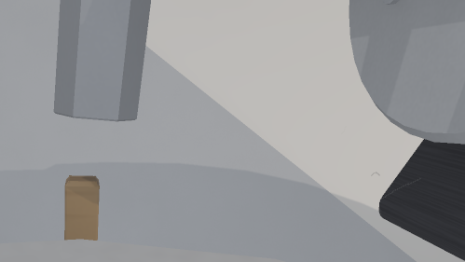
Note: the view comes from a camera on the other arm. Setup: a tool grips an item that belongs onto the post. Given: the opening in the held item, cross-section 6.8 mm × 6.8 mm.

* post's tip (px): (82, 178)
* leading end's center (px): (95, 116)
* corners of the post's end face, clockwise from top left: (68, 175), (96, 175), (96, 181), (67, 181)
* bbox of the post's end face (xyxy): [67, 175, 96, 181]
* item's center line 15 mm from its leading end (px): (103, 24)
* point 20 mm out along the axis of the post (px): (85, 64)
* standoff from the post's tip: 11.3 mm
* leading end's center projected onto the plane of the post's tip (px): (93, 179)
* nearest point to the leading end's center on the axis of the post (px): (83, 116)
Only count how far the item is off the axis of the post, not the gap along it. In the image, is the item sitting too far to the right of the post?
Yes
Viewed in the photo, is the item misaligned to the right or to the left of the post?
Right
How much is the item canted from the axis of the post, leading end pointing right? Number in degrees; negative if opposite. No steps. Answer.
-3
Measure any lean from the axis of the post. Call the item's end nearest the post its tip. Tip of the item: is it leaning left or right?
Left.
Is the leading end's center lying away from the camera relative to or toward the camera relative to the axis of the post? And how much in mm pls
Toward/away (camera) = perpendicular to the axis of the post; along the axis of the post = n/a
toward, 0.6 mm
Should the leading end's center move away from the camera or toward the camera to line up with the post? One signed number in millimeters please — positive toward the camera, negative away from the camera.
-0.6
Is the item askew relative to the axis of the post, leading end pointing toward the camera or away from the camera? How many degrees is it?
0°
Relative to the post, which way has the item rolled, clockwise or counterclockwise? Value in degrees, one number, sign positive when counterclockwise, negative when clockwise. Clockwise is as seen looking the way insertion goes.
-1
